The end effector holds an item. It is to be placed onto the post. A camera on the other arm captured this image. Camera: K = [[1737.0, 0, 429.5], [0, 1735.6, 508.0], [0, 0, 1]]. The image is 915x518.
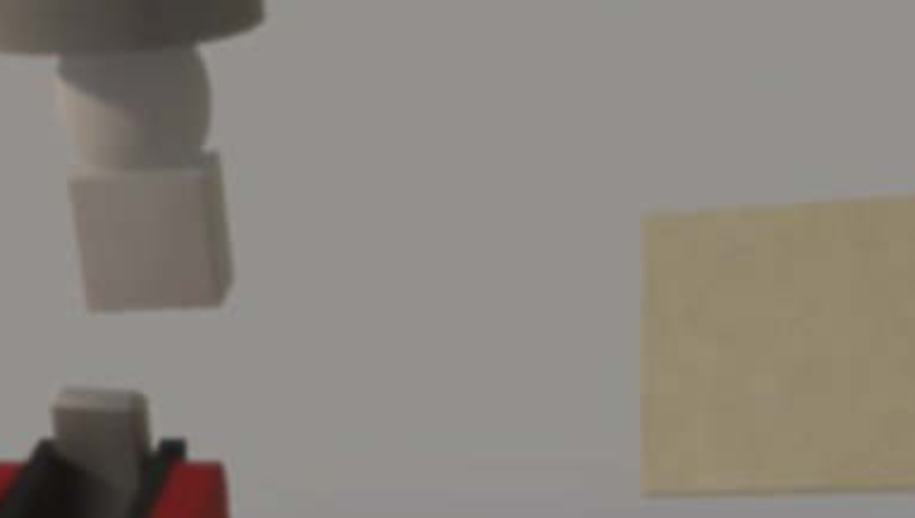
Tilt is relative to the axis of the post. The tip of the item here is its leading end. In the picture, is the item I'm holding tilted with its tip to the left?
No
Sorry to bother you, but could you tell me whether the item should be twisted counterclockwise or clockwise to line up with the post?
Clockwise
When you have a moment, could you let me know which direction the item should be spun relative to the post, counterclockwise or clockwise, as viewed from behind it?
Clockwise
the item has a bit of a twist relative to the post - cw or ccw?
ccw
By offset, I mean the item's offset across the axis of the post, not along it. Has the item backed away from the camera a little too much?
Yes
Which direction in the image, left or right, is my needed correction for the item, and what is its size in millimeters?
Left, 6.4 mm
